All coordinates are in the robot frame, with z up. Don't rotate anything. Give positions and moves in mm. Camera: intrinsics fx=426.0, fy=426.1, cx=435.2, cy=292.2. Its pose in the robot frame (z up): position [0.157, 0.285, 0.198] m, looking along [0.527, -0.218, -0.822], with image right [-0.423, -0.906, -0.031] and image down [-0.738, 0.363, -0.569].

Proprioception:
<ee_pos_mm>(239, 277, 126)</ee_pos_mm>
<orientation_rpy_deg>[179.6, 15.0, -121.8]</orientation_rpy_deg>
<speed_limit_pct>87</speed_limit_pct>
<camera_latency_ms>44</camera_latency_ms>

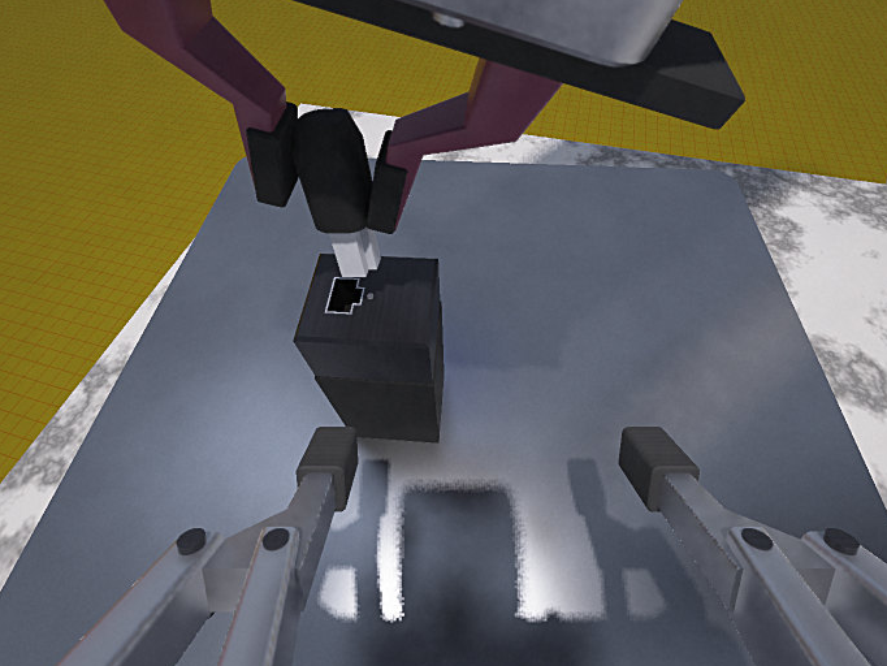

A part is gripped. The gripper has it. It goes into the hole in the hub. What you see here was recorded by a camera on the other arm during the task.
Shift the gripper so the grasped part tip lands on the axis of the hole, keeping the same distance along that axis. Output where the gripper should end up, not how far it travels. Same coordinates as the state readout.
(241, 284, 126)
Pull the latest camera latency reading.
44 ms
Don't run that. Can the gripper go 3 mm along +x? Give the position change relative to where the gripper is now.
(3, 0, 0)
